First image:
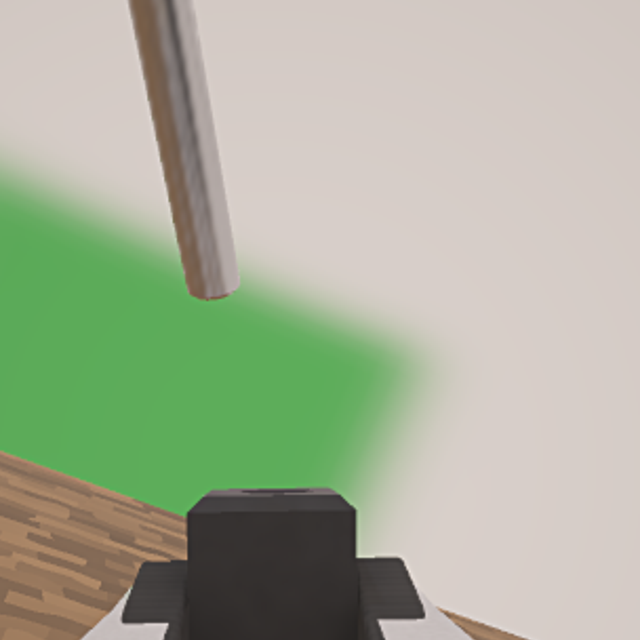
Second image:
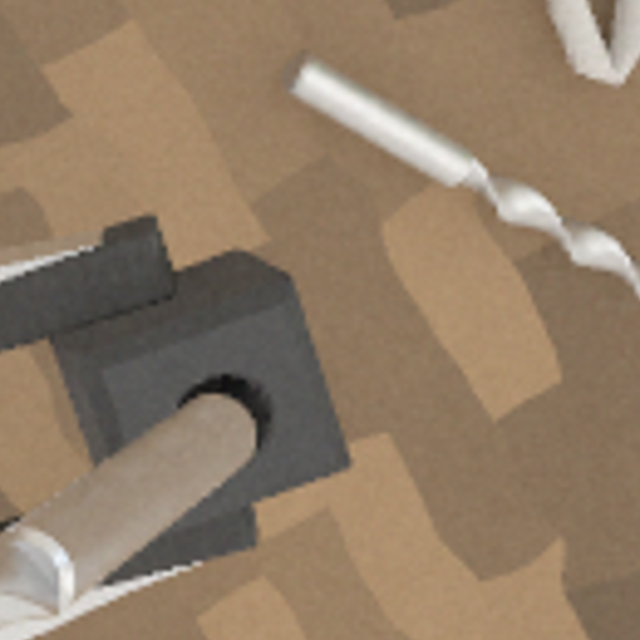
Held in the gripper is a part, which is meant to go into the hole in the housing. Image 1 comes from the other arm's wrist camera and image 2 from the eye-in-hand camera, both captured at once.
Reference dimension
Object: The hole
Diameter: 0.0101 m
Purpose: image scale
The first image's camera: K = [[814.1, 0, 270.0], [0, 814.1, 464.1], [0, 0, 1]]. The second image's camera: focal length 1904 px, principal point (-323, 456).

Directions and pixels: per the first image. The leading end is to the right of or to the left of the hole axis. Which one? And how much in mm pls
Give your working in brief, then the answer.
Leading end at (214, 291), hole at (276, 491)
Gap along the axis ≈ 28.4 mm
Pushed straight in, it lands at (218, 494)
Its miss has a component of 58.0 px to the left
Scale that way ≈ 6.95 px/mm
Offset = 58.0 / 6.95 = 8.3 mm
Answer: left, 8.3 mm
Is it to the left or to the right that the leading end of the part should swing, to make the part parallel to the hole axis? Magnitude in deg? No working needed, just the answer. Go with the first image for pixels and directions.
left, 8 degrees
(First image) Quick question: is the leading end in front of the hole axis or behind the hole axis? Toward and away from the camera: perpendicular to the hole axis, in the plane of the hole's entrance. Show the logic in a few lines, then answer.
The first image: leading end at (214, 291), hole at (276, 491)
The second image: leading end at (218, 431), hole at (223, 422)
Let g be the gap along the axis, d the offset away from the first image's camera, and s the offset to the right in the first image
s ≈ -8.4 mm
In the first image it looks 28.1 mm out along the axis: 1.0 g + 0.05 d = 28.1
In the second image it looks 0.9 mm across the axis (down is positive): -0.91 d + 0.42 s = 0.9
Solving: g = 28.3 mm, d = -4.9 mm
Answer: in front
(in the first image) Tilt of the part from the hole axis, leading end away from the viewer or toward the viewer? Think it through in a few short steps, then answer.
If it were straight, the part would be seen about 101° from end-on
It's seen about 68° from end-on
Its rear end leans 101 - 68 = 33° toward the viewer, so its leading end points away from the viewer
Answer: away
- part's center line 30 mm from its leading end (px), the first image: (171, 56)
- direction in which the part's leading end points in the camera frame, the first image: [0.14, 0.82, 0.56]
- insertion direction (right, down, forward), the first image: [0.02, 1.00, 0.02]
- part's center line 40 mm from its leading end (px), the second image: (26, 576)
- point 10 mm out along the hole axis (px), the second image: (248, 444)
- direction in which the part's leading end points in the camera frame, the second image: [0.58, -0.28, 0.76]
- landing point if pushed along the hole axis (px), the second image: (153, 369)
